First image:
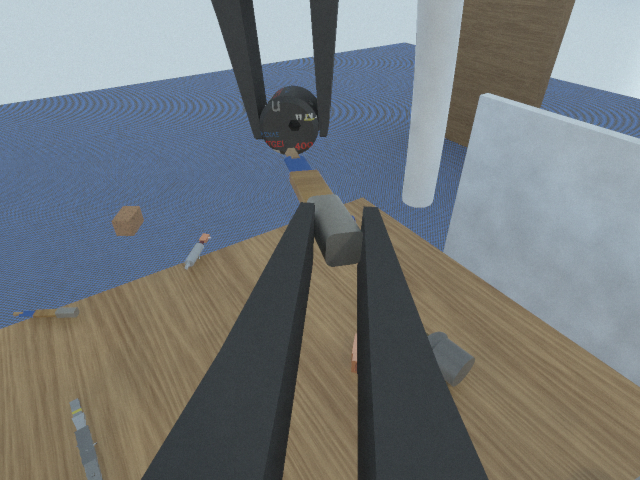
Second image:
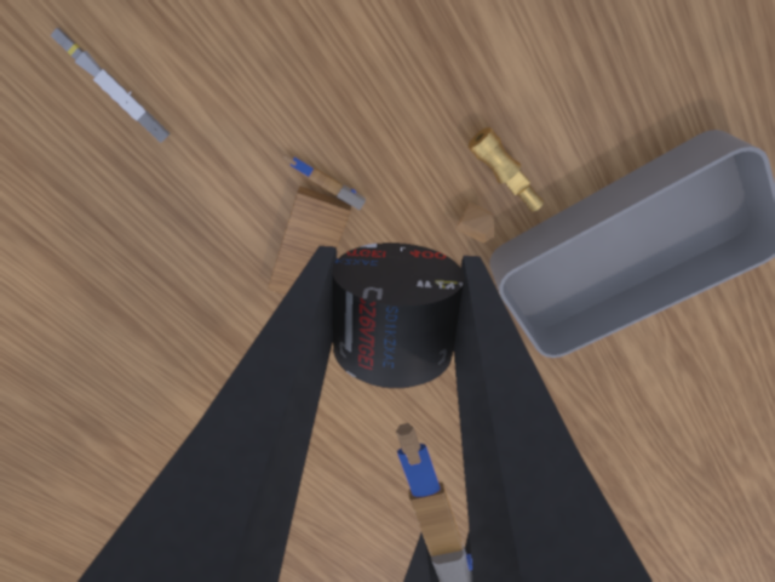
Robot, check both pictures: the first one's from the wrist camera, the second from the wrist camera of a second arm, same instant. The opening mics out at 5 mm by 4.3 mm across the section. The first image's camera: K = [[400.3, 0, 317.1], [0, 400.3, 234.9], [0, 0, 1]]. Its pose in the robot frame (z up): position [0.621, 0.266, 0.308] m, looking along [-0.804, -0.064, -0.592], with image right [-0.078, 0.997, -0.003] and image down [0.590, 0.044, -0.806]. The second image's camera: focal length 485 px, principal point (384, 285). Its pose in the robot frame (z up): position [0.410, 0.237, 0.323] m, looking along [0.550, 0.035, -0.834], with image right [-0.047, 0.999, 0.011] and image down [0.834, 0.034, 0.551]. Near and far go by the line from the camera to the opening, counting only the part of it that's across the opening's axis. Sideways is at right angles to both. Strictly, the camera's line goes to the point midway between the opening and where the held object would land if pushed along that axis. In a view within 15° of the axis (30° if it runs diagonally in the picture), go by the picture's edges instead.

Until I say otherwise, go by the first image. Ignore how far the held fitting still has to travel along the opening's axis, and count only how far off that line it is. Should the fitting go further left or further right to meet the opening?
left
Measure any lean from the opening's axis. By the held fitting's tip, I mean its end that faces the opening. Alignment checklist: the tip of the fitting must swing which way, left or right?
right
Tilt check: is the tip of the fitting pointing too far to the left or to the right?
left
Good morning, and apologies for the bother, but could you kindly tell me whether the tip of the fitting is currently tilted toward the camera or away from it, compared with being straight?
Away
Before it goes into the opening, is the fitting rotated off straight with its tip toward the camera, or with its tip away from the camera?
It's rotated with its tip away from the camera.
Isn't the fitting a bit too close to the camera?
No
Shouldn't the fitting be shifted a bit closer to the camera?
Yes
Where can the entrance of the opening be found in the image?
(294, 125)
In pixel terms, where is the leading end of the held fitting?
(291, 152)
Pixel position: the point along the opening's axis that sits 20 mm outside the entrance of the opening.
(287, 143)
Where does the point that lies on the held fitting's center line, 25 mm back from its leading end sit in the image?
(306, 181)
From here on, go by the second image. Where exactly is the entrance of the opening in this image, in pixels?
(405, 359)
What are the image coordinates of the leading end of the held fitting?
(404, 429)
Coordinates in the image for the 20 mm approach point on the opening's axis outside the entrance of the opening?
(398, 432)
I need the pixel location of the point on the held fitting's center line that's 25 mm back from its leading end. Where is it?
(430, 501)
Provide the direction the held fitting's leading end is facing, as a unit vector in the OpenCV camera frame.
[-0.27, -0.85, -0.46]
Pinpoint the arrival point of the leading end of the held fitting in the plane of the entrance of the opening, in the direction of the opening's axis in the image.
(411, 351)
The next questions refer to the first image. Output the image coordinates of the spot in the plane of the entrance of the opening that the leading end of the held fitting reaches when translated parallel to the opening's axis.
(298, 132)
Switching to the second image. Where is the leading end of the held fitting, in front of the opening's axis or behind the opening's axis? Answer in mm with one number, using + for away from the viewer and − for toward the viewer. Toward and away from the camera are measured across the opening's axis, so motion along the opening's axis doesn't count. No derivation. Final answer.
2.7
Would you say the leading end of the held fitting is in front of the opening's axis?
no
